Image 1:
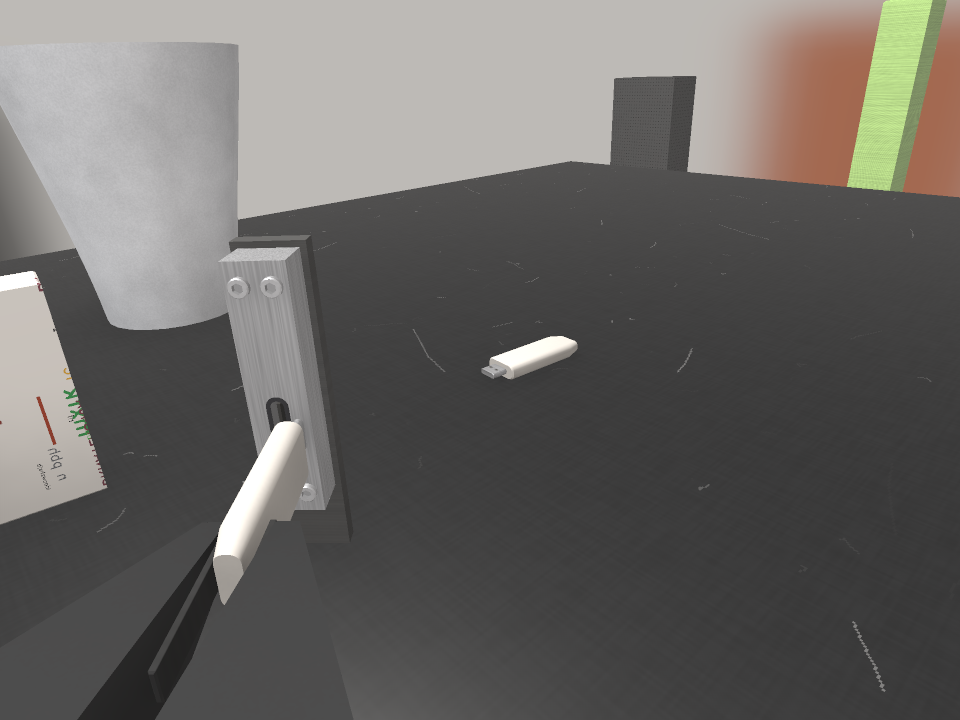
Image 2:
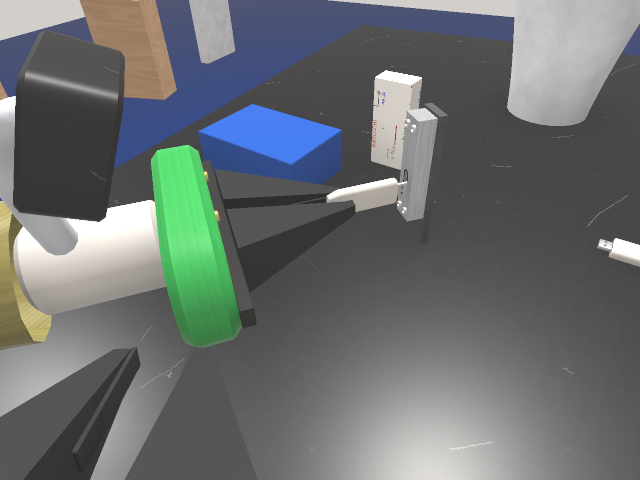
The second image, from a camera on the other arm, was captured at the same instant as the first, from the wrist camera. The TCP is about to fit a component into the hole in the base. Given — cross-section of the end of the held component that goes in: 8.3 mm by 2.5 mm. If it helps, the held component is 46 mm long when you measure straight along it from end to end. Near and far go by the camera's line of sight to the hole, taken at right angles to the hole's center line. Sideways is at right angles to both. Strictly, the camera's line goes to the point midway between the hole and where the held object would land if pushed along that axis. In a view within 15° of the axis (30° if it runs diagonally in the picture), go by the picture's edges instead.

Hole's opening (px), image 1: (279, 418)
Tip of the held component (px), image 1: (299, 434)
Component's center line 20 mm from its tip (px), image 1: (275, 486)
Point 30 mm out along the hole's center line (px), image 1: (228, 499)
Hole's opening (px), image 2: (405, 178)
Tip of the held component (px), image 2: (406, 187)
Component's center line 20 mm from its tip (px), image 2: (373, 195)
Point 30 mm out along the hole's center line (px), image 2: (355, 187)
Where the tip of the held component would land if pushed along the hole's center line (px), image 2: (408, 187)
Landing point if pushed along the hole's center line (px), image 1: (301, 431)

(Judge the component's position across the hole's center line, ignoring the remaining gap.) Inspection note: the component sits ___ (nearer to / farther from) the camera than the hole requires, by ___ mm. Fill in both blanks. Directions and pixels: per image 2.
Nearer to, 1.8 mm

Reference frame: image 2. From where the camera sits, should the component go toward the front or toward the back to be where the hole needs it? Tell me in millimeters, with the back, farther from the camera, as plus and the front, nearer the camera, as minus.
+1.8 mm

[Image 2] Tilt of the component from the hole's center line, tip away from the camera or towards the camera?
Away

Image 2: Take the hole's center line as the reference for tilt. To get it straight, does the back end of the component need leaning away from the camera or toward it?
Away from the camera

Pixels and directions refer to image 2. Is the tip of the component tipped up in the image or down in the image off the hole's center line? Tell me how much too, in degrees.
1° up

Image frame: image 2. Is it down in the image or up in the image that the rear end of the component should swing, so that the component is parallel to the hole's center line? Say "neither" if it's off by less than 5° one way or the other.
neither

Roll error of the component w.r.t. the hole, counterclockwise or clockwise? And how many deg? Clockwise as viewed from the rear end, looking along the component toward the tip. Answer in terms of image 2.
2° clockwise

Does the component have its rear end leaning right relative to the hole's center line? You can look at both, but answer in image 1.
Yes

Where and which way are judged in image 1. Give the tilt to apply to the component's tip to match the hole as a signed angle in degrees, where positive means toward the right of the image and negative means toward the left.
+2°
